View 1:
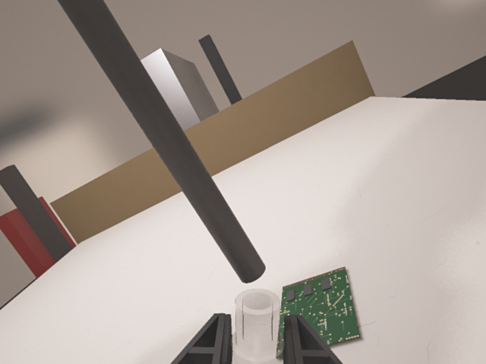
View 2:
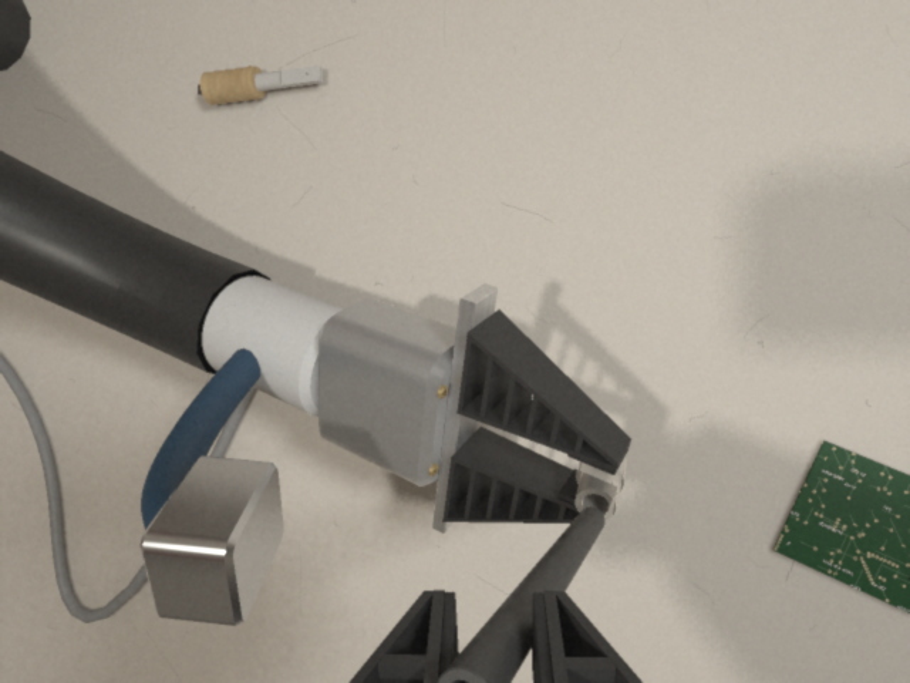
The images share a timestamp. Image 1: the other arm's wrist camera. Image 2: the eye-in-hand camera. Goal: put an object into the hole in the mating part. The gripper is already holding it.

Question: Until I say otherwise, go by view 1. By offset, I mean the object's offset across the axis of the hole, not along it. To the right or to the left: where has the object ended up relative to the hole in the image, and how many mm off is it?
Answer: To the left, 1.3 mm

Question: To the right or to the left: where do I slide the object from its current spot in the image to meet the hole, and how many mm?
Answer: To the right, 1.3 mm

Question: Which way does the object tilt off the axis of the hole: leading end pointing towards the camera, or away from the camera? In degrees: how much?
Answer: 9° away

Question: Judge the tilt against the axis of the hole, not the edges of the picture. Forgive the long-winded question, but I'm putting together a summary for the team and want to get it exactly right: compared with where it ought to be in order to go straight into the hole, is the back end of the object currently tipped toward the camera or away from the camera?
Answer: Toward

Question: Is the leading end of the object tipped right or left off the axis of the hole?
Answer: right

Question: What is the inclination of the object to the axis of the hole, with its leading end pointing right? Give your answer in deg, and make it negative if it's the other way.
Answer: +27

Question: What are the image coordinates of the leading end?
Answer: [252, 272]

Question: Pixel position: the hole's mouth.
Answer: [257, 300]

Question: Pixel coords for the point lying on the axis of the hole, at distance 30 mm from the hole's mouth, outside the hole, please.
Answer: [257, 196]

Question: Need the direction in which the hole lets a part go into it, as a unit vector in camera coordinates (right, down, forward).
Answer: [0.01, 0.97, 0.23]

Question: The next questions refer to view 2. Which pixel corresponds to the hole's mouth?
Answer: [595, 505]

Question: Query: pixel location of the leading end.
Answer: [591, 520]

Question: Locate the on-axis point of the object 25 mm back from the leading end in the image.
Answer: [578, 538]

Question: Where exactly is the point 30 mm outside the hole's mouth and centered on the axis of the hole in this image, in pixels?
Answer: [583, 575]

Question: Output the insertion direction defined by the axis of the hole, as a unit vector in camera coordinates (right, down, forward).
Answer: [0.31, -0.42, 0.85]

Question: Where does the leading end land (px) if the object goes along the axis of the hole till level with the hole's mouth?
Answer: [595, 501]

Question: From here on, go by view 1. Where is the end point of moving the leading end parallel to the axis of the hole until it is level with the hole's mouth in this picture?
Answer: [253, 301]
